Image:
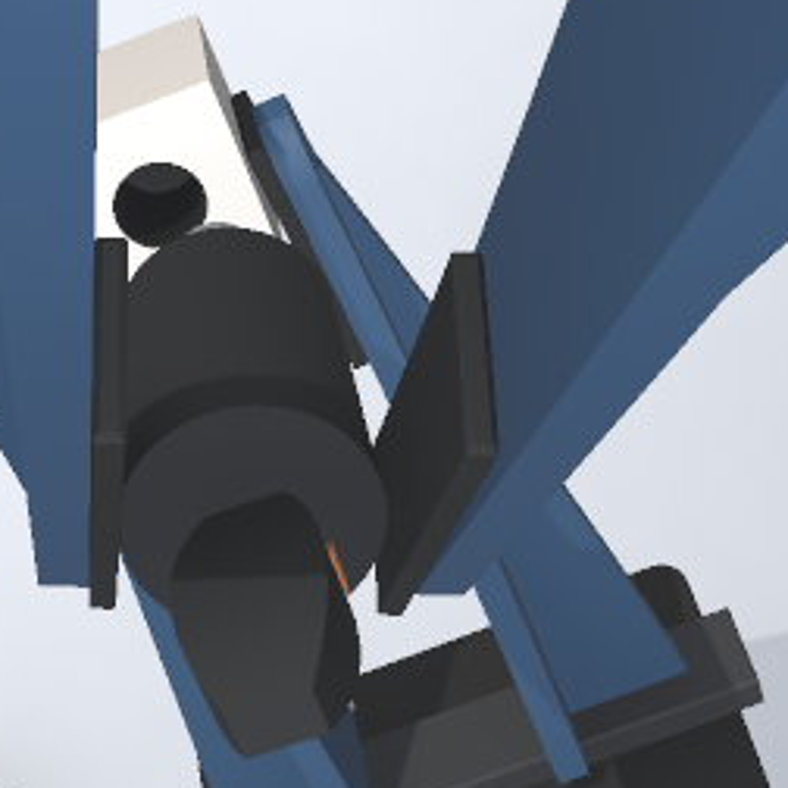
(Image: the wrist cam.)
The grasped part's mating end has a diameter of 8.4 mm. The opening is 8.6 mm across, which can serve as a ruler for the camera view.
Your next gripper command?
Shift the grasped part 0.0048 m to the left and 0.0039 m toward the viewer. Then guide it straight in.
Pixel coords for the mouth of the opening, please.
(160, 206)
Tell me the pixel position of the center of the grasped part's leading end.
(217, 260)
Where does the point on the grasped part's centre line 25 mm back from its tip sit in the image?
(234, 382)
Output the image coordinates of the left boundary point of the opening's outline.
(116, 210)
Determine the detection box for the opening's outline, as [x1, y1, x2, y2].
[115, 164, 205, 246]
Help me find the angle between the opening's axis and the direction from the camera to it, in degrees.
22
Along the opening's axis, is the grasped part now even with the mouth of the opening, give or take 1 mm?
no
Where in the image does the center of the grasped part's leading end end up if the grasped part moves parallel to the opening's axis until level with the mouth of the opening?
(213, 238)
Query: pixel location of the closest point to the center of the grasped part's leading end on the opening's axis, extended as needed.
(161, 228)
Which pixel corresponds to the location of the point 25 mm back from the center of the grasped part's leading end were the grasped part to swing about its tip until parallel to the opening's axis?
(233, 382)
